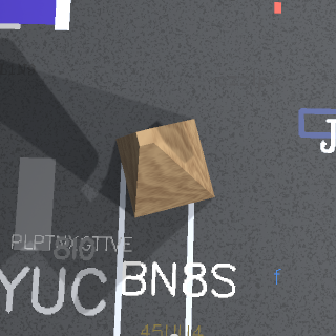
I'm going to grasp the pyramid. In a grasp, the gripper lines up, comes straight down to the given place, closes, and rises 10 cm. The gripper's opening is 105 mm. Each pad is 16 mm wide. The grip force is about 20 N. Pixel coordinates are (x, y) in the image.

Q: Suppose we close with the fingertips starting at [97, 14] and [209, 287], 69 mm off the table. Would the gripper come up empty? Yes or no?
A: No
